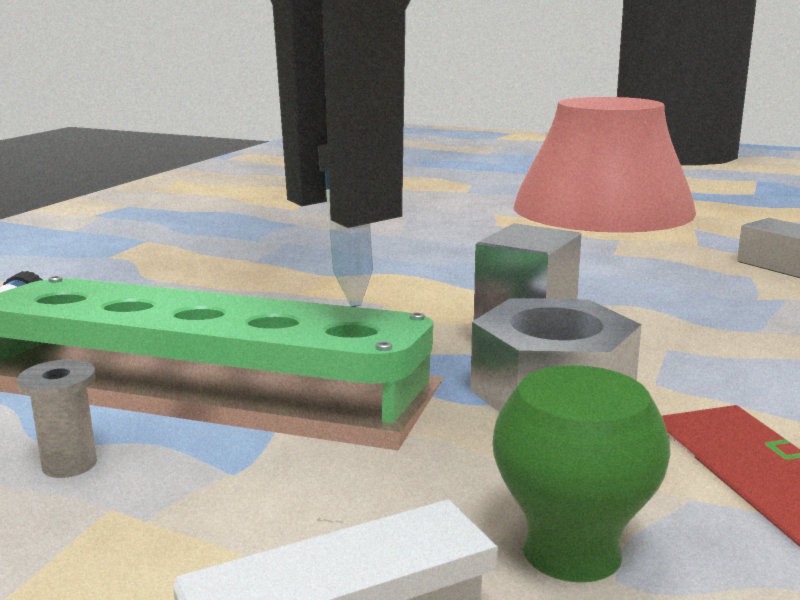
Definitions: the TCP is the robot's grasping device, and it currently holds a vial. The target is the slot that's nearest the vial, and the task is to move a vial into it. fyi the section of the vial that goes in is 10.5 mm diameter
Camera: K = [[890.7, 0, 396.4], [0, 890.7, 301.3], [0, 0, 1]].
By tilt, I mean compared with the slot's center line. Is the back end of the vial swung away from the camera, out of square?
Yes

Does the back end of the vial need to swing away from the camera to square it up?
No

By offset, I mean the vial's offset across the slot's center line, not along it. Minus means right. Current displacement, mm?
-1.1 mm

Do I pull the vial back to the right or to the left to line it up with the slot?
left

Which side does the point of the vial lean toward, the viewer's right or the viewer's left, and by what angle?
The viewer's right, 5°
